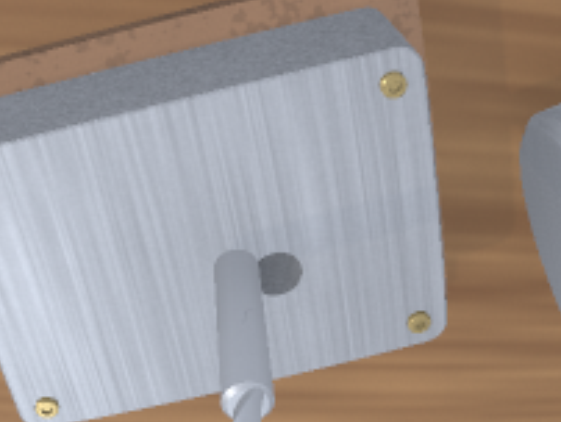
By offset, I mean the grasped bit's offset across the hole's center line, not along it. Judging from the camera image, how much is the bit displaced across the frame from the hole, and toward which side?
6.0 mm toward the left
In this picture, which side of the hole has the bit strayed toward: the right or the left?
It has strayed toward the left.
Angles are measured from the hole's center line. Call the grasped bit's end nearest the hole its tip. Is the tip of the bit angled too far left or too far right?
Too far right
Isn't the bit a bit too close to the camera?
Yes
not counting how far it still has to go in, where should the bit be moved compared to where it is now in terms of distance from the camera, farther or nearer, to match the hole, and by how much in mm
farther, 5.9 mm
